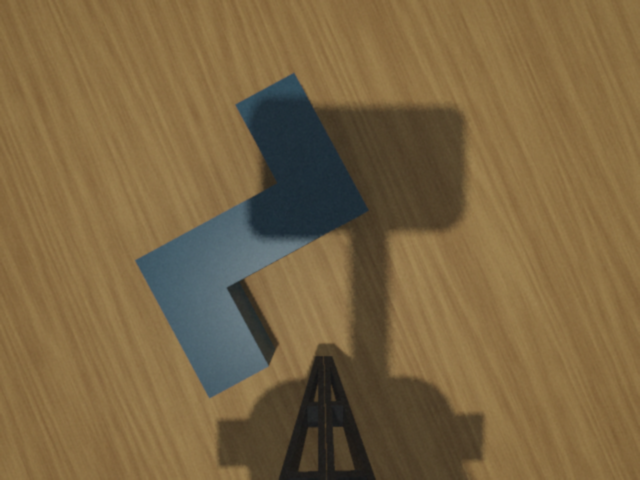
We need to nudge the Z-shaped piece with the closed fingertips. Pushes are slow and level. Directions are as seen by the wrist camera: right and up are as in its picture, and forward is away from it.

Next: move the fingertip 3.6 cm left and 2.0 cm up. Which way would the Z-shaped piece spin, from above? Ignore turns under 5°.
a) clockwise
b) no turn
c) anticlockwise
a

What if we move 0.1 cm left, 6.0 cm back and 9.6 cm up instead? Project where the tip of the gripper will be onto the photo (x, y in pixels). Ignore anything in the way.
[321, 36]
